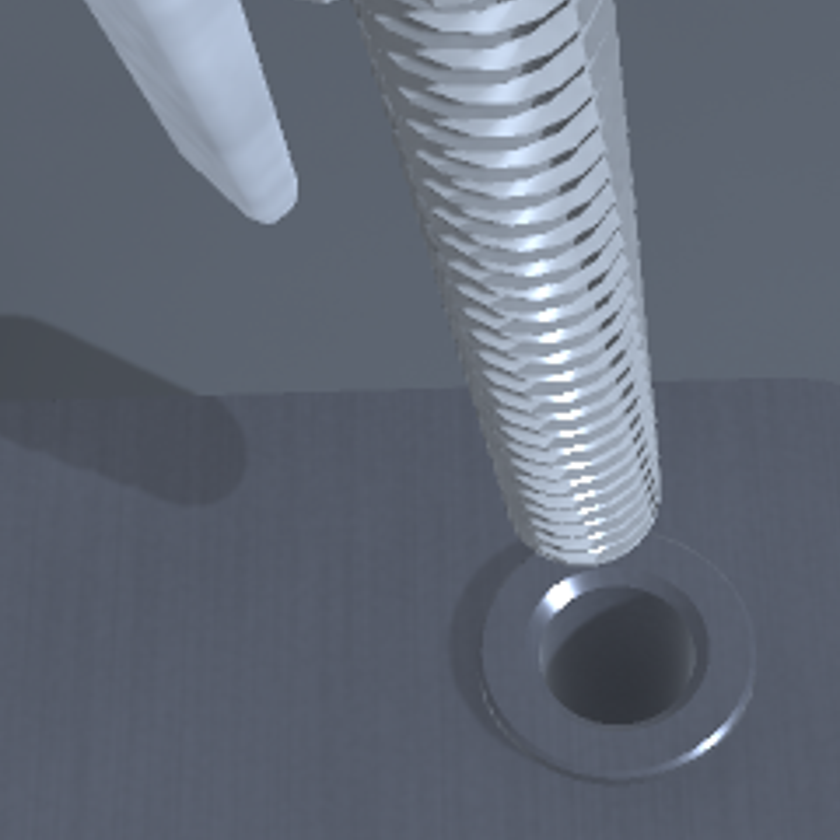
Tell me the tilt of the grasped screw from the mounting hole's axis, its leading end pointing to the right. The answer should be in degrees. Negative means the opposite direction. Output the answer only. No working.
3.8

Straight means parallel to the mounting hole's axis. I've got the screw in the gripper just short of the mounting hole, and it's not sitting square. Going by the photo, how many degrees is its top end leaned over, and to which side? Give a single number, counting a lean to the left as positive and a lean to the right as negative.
3.8°

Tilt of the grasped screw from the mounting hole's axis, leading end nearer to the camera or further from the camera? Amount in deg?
Further, 8.1°

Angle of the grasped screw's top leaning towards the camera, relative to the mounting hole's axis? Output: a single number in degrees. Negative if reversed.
8.1

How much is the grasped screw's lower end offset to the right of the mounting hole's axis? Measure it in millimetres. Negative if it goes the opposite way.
-1.9

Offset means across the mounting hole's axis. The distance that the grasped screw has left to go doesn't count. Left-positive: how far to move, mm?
-1.9 mm

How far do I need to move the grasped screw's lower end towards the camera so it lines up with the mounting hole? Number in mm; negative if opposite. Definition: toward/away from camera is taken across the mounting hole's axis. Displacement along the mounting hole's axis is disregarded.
2.3

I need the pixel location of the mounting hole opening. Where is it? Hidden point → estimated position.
(617, 647)

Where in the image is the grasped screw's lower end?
(584, 496)

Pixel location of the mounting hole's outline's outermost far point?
(614, 579)

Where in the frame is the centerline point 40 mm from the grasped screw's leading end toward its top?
(494, 46)

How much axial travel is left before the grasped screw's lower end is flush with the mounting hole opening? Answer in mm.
15.5 mm

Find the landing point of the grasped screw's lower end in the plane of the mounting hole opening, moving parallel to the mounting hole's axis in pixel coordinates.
(589, 620)

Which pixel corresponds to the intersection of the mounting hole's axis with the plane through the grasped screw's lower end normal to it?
(615, 527)
